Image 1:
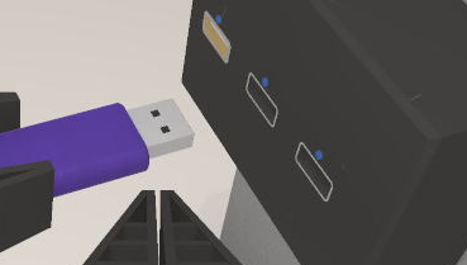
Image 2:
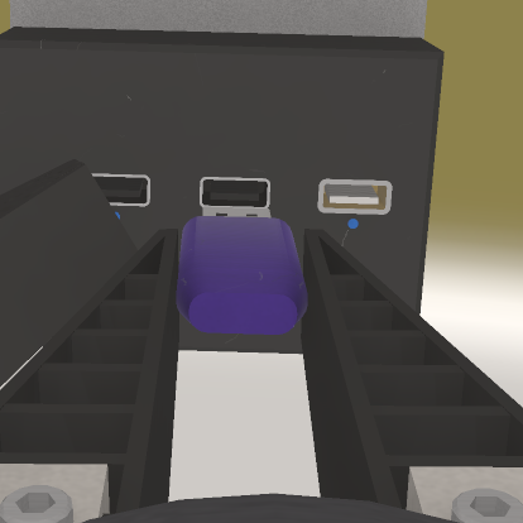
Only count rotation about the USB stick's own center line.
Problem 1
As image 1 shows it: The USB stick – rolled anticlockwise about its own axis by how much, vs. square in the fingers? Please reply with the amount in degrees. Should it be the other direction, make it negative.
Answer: -2
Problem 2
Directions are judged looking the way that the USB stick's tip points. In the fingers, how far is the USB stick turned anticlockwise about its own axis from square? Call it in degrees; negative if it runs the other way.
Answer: -2
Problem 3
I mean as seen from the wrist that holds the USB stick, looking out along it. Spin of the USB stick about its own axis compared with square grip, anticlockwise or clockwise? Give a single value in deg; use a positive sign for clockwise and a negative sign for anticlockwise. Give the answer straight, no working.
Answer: +2
